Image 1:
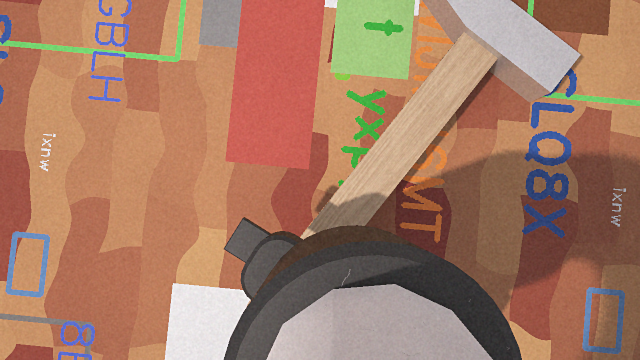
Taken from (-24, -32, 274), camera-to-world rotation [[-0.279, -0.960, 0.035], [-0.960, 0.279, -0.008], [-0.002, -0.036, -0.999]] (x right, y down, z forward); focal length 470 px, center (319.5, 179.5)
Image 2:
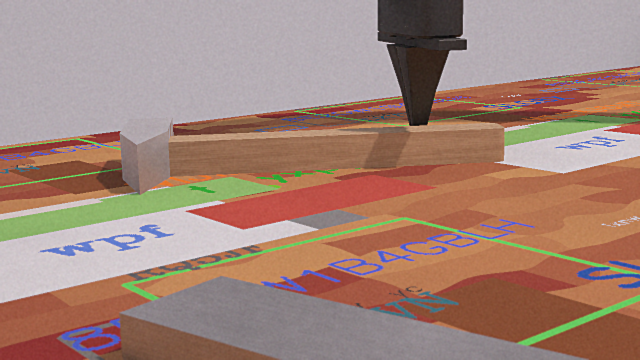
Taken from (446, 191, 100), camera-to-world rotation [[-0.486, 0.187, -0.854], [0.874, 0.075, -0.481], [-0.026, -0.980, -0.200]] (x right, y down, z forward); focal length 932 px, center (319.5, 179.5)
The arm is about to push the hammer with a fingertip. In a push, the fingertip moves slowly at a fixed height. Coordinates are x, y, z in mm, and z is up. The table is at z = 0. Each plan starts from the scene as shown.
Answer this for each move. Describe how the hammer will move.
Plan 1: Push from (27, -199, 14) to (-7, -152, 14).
It slides, and turns clockwise by about 40° (seen from above).
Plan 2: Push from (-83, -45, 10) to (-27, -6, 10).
It slides, and turns clockwise by about 15° (seen from above).
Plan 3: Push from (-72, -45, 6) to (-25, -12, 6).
It slides, and turns clockwise by about 20° (seen from above).
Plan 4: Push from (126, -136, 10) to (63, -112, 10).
It slides, and turns counterclockwise by about 25° (seen from above).
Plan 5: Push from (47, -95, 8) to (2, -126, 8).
It slides, and turns counterclockwise by about 35° (seen from above).
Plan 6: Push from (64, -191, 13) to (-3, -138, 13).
It slides, and turns clockwise by about 35° (seen from above).
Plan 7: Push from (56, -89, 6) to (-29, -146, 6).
It slides, and turns counterclockwise by about 60° (seen from above).
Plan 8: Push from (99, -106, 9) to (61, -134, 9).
It slides, and turns clockwise by about 10° (seen from above).
